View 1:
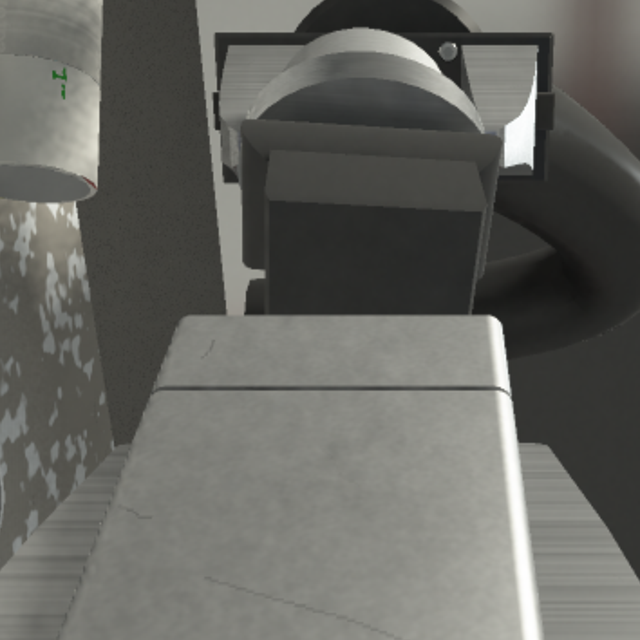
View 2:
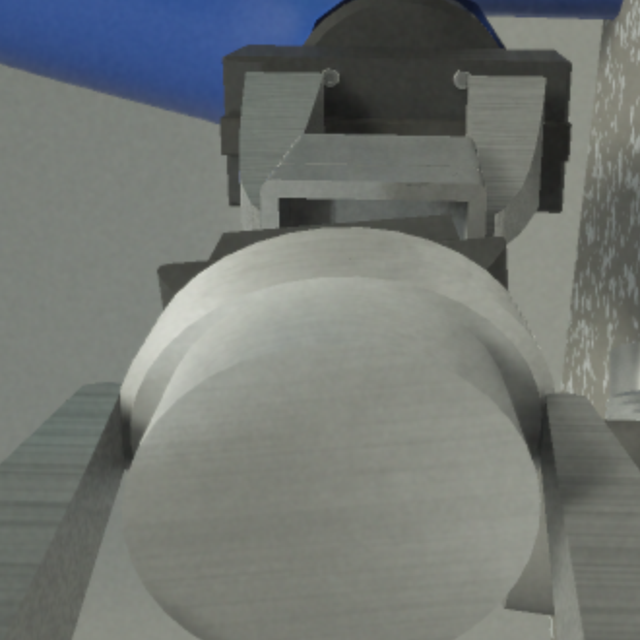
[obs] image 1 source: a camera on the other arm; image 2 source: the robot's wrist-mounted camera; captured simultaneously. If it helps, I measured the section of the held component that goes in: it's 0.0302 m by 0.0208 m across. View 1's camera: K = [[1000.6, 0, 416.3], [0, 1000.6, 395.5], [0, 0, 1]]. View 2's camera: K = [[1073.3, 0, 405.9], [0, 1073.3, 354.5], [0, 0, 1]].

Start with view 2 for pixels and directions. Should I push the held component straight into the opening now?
Not yet. Tilt the held component's tail end 3° left and 2° farther from the camera, pivoting on its tip. Twist it 5° clockwise, as seen from its tail end. Shift the held component 3.1 mm right and 2.9 mm farther from the camera. Then slide it straight in.

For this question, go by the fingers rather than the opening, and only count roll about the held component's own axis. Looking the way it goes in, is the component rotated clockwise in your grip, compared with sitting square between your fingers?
No

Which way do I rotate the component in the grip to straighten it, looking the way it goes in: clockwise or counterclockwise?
clockwise
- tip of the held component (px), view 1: x=372, y=270
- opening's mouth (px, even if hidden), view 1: x=343, y=414
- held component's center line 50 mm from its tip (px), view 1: x=365, y=135
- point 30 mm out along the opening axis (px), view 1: x=356, y=290
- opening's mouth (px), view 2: x=373, y=263
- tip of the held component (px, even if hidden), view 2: x=344, y=295
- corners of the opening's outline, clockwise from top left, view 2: x=278, y=197, x=468, y=201, x=464, y=326, x=281, y=322
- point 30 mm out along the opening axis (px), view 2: x=361, y=321
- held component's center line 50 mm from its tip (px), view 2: x=336, y=442
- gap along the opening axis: 29.4 mm
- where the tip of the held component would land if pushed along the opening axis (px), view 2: x=358, y=241
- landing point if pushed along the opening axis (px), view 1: x=363, y=389
